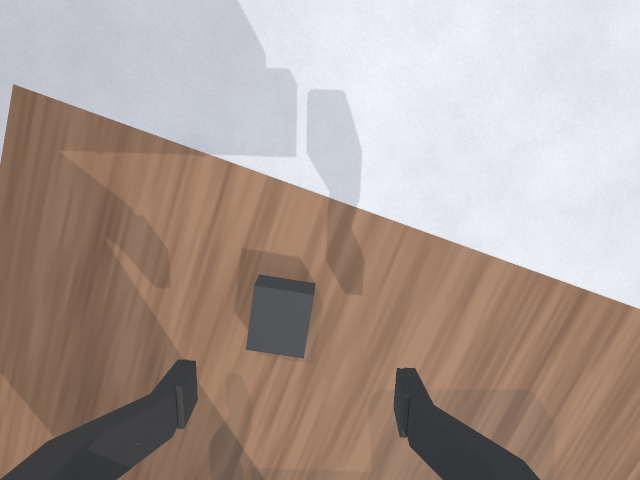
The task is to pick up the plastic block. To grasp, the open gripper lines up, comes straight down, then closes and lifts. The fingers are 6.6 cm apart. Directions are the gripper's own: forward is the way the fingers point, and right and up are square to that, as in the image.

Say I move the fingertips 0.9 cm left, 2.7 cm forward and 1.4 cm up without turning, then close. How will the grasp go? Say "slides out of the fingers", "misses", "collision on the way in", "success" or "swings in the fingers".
success

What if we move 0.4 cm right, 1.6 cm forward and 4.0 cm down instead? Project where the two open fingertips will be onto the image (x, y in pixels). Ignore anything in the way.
(224, 447) and (392, 454)

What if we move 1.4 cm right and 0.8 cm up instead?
(237, 361) and (438, 368)

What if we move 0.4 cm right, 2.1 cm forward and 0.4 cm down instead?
(225, 359) and (397, 365)

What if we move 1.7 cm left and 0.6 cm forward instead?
(153, 368) and (343, 375)

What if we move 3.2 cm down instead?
(201, 460) and (387, 468)
